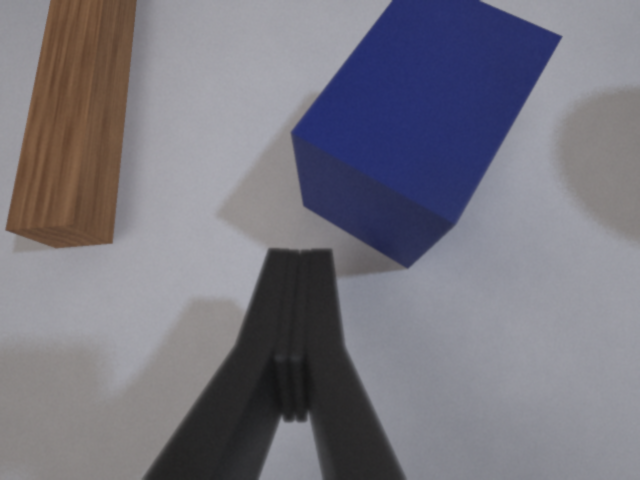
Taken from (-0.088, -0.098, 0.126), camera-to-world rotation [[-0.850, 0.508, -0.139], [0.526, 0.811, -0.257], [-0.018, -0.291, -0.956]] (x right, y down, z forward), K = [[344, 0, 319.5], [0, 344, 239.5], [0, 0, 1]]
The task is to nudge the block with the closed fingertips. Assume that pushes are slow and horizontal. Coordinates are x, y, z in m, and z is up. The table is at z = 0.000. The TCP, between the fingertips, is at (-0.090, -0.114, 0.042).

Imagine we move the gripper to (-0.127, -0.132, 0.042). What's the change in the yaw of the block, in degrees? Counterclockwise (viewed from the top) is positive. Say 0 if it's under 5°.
0
